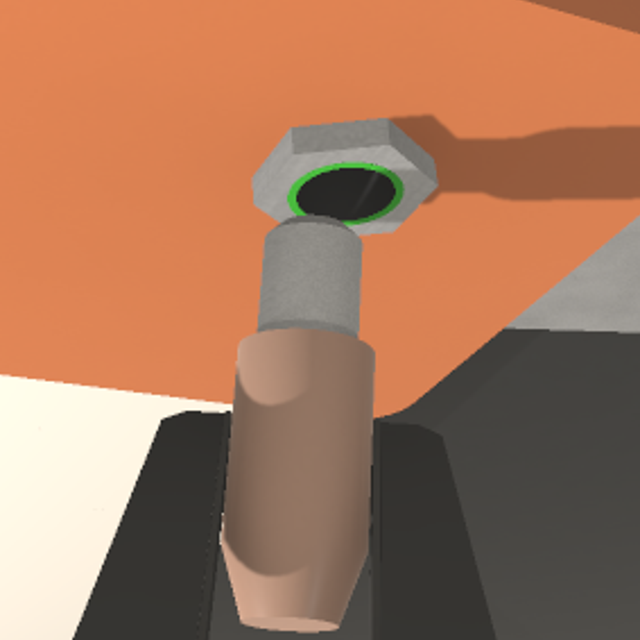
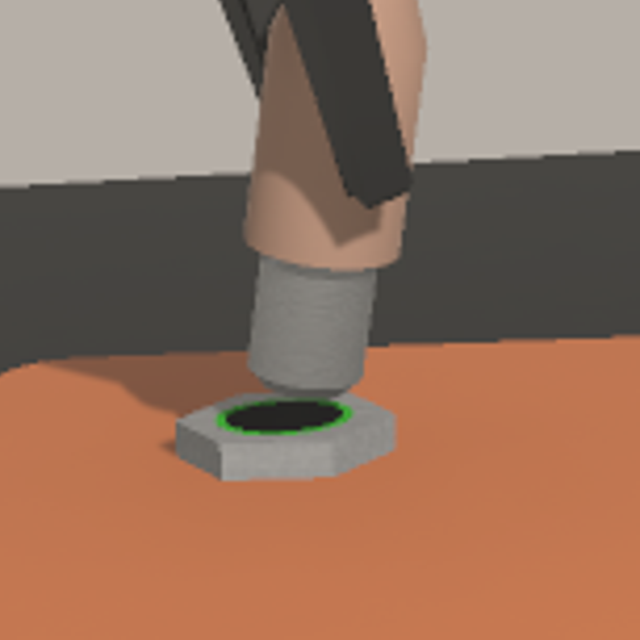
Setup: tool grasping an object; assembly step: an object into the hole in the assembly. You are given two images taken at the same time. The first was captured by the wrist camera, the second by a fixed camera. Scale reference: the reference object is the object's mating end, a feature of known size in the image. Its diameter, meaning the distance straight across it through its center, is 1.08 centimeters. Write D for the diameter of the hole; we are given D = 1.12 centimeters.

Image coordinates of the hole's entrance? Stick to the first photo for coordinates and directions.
(345, 195)
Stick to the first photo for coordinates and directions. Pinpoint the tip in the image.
(314, 229)
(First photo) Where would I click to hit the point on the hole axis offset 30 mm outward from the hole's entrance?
(372, 452)
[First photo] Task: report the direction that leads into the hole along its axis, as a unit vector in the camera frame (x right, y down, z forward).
[-0.08, -0.80, 0.59]
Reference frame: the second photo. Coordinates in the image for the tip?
(302, 386)
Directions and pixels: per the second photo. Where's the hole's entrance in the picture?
(283, 416)
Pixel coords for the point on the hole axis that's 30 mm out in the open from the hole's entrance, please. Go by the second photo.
(266, 105)
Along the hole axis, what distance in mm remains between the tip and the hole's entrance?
3.7 mm
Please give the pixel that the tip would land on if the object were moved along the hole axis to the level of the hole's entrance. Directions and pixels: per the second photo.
(305, 424)
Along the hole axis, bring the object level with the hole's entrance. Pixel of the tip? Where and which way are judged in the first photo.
(311, 200)
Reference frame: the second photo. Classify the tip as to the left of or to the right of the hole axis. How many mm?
right, 1.9 mm
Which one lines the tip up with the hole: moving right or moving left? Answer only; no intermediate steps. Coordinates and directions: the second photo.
left
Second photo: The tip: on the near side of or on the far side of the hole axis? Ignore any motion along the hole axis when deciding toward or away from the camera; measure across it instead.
near side
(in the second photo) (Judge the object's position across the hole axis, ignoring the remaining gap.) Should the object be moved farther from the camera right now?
Yes
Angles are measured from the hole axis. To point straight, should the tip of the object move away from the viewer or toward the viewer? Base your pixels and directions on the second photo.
toward
